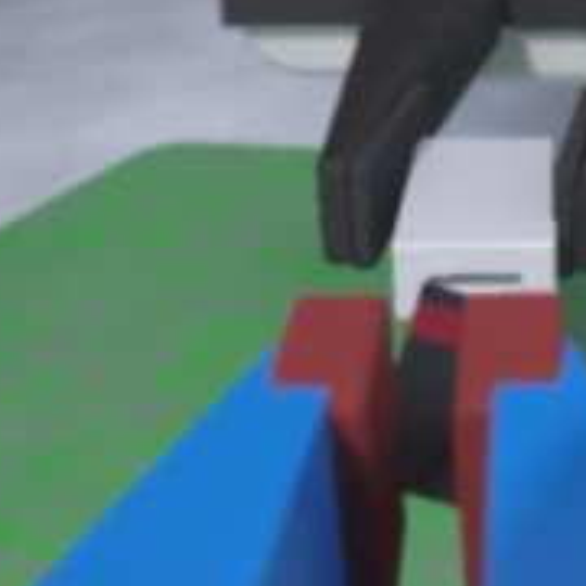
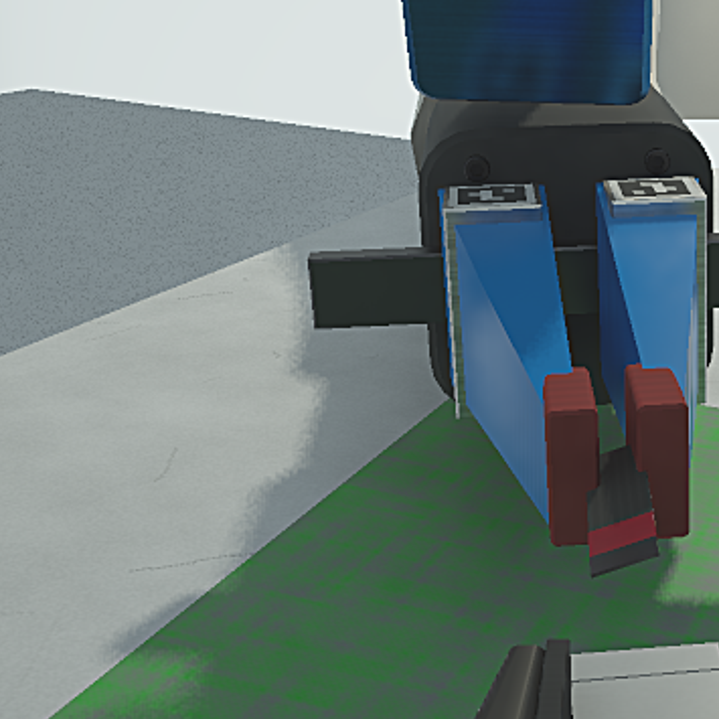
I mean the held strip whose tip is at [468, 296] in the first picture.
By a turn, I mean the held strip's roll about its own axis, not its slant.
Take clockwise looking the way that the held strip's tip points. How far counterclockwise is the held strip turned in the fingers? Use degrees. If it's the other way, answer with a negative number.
-18
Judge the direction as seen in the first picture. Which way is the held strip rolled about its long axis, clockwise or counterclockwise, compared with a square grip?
clockwise
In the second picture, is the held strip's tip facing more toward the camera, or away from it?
toward
